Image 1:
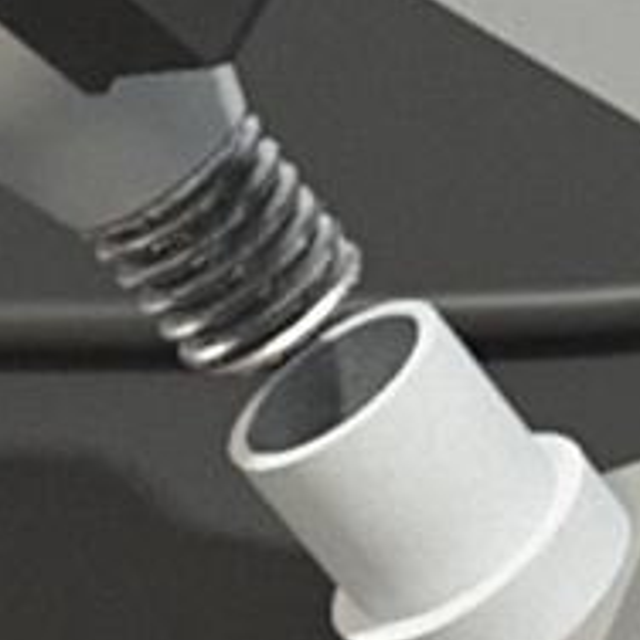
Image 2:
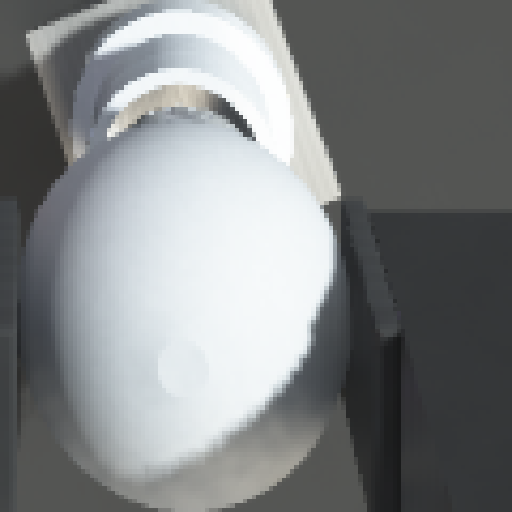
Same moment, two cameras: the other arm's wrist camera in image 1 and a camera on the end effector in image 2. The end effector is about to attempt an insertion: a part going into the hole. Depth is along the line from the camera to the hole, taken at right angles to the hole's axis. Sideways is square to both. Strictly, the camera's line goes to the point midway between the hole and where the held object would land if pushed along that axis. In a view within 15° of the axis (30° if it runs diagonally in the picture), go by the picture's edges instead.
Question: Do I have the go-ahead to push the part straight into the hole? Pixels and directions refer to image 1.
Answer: Yes. It's lined up and straight, so push it straight in.

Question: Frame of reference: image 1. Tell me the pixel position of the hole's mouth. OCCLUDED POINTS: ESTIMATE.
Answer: (332, 383)

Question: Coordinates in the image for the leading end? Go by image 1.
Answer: (281, 316)

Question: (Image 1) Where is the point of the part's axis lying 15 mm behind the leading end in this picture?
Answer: (146, 148)

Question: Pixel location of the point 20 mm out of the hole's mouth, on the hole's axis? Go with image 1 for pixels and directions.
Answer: (155, 162)

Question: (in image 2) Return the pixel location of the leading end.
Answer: (182, 191)

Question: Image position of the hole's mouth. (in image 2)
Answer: (181, 173)

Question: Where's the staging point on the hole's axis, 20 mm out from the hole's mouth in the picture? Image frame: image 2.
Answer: (182, 243)

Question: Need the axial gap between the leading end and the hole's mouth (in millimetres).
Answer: 6.1 mm

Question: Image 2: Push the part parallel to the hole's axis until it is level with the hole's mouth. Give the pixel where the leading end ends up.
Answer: (181, 171)

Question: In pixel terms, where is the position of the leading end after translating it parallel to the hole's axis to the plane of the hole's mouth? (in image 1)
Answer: (334, 381)
